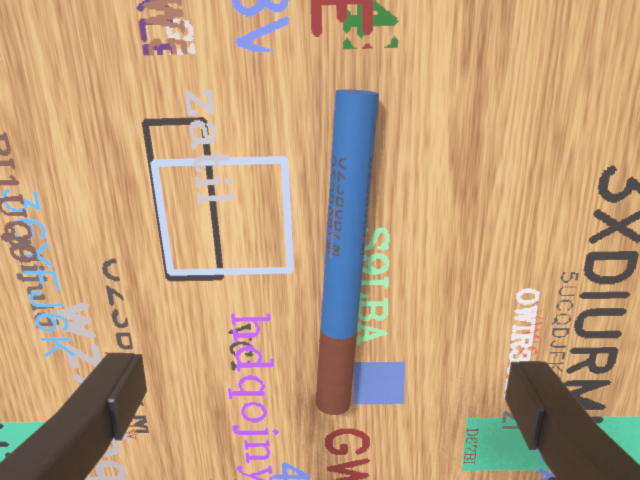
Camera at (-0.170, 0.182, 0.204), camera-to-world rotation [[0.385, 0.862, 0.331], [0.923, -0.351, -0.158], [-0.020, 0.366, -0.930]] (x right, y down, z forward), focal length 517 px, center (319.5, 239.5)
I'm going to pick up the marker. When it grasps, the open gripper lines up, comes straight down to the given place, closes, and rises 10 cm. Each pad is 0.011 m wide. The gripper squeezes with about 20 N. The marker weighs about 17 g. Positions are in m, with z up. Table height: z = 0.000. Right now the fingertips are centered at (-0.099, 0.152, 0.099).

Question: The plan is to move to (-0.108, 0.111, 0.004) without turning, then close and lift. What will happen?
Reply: A finger hits the marker on the way in.

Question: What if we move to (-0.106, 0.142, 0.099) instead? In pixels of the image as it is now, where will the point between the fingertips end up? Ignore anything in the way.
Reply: (275, 365)

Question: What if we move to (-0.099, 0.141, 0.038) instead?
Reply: (300, 280)

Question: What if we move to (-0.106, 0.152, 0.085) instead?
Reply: (318, 323)

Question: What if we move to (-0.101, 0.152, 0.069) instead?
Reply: (323, 307)
